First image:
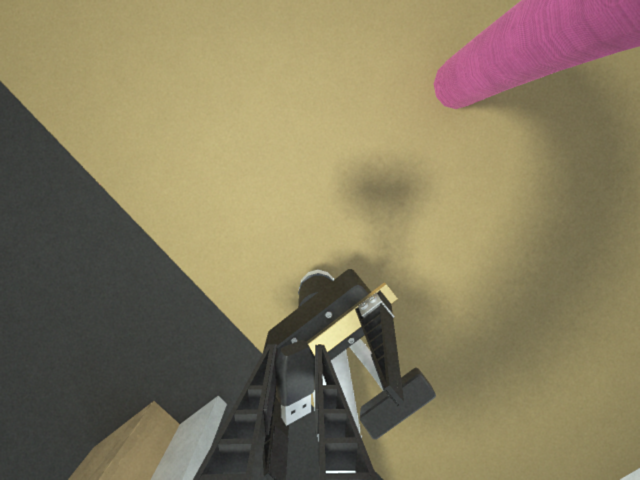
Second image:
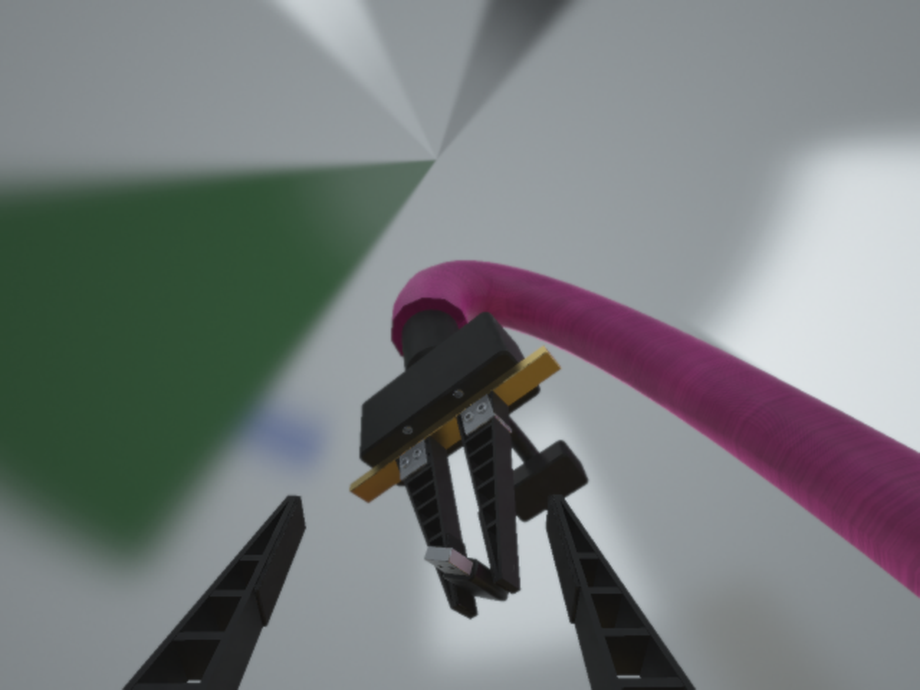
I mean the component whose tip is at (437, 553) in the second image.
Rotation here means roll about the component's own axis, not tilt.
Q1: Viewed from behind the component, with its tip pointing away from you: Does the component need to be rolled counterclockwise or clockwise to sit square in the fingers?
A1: clockwise
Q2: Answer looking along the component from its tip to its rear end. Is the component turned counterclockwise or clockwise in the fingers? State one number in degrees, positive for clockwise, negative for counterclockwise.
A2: 32
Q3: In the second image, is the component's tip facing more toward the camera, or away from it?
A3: toward
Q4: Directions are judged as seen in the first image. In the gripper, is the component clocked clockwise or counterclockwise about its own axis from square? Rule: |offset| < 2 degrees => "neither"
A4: counterclockwise
